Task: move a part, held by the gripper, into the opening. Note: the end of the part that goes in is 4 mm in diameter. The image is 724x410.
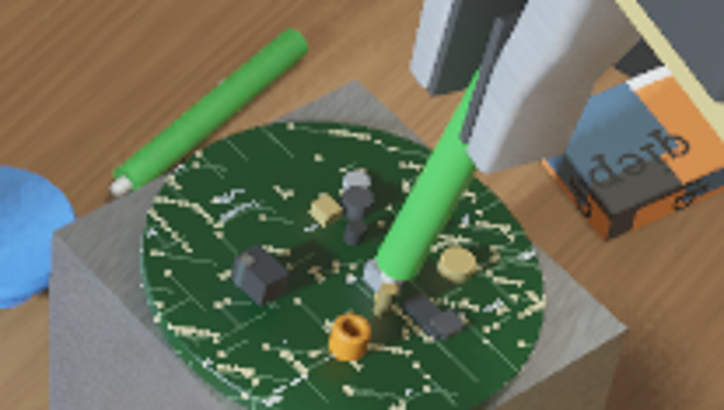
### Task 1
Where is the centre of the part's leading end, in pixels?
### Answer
[389, 278]

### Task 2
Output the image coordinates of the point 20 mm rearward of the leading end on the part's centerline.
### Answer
[422, 219]

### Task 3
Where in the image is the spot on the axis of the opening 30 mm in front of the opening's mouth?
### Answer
[382, 228]

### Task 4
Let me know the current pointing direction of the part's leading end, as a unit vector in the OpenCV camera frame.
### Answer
[-0.26, 0.58, 0.77]

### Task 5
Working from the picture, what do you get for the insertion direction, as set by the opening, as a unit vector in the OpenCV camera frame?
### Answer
[-0.14, 0.66, 0.74]

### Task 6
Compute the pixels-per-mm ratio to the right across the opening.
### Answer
4.9

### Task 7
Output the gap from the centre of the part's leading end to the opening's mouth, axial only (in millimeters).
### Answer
15

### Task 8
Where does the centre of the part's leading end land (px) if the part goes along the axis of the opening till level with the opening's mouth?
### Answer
[373, 328]

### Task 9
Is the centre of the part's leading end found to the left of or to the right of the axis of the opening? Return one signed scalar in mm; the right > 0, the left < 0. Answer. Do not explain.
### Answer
4

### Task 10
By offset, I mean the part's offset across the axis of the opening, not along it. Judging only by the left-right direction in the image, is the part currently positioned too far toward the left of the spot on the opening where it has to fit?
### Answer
No

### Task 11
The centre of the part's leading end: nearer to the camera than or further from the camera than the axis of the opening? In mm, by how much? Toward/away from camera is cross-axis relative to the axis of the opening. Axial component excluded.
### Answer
1 mm further

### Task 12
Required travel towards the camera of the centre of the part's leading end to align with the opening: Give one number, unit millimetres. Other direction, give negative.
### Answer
1

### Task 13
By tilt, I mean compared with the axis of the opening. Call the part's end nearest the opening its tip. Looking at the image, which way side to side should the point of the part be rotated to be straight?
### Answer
Right

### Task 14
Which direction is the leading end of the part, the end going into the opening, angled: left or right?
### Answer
left
